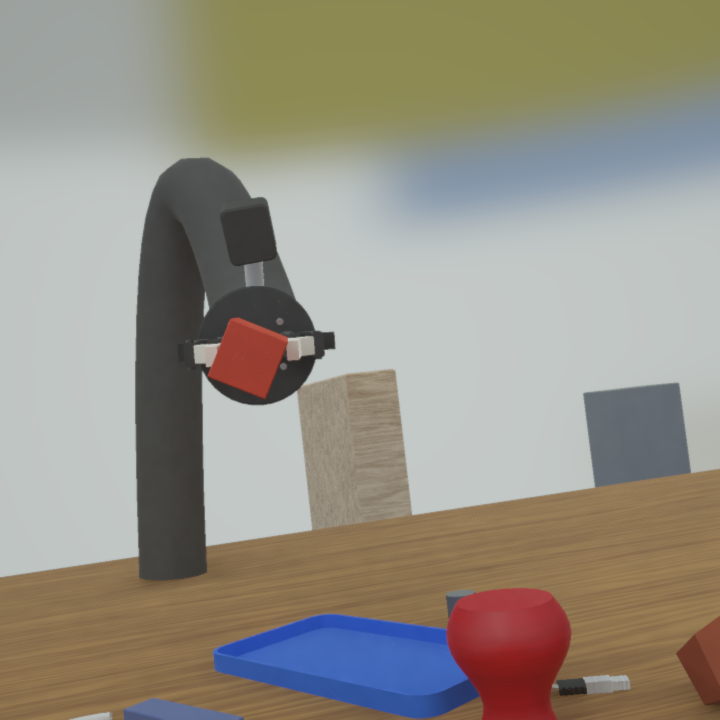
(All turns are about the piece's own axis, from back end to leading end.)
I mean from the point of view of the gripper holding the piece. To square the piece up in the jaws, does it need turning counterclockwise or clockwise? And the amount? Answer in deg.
26° clockwise
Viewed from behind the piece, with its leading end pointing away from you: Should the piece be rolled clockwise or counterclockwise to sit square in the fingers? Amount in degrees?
26° clockwise
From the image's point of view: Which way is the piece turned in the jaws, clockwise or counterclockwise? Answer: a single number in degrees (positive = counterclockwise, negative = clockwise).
-26
